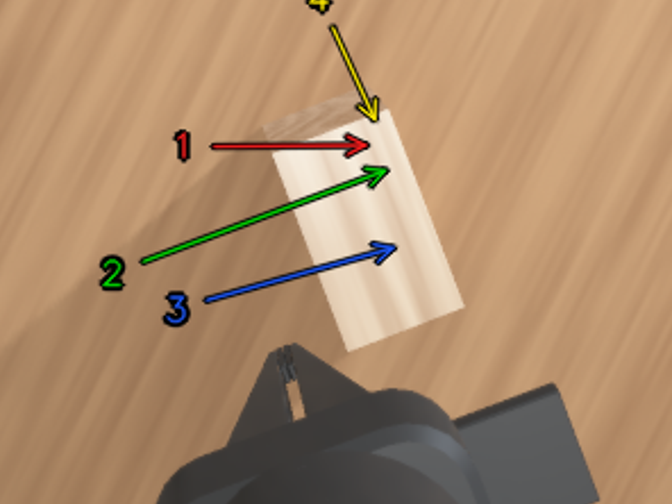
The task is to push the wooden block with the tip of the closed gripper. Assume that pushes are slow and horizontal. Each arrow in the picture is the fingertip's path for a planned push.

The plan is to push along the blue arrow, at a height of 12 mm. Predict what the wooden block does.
It slides, and turns counterclockwise by about 50° (seen from above).
